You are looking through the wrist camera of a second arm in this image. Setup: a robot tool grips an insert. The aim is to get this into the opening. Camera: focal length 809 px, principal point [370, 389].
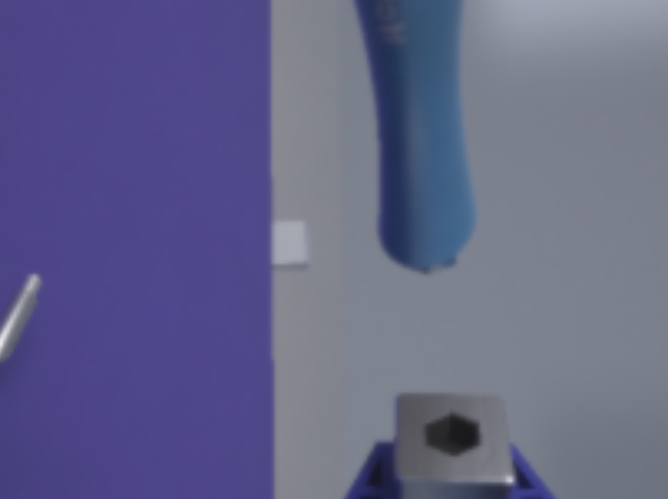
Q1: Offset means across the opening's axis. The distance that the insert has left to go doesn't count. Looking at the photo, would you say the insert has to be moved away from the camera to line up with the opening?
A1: No
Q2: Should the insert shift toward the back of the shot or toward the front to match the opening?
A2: Toward the front
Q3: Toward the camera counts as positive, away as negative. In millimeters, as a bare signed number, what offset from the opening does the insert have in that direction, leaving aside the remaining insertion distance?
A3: -3
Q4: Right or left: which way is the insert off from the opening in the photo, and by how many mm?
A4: Left, 4 mm
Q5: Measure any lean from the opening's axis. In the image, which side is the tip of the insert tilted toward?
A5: Right
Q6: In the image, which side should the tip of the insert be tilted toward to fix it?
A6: Left
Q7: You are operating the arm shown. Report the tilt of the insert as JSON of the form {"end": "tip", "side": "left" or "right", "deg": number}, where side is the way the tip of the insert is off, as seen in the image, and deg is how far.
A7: {"end": "tip", "side": "right", "deg": 6}
